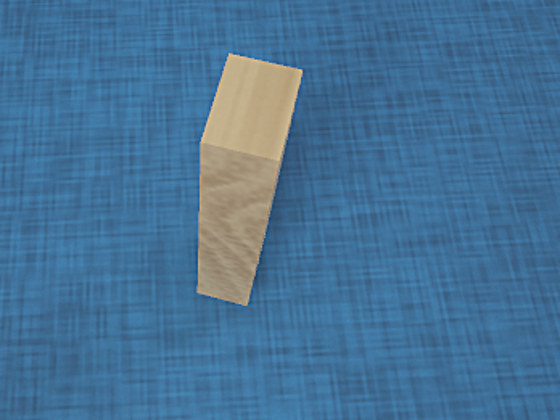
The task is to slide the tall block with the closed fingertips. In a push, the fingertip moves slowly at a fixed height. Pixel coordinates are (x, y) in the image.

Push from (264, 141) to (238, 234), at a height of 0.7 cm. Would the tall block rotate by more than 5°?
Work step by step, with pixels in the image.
In the image, it goes mostly down.
The center of mass is at (239, 203). Projected to the push's height, it's at (232, 258).
The push's line passes through the center of mass.
Pushing down, through the center of mass, slides it with almost no turn.
Answer: No.
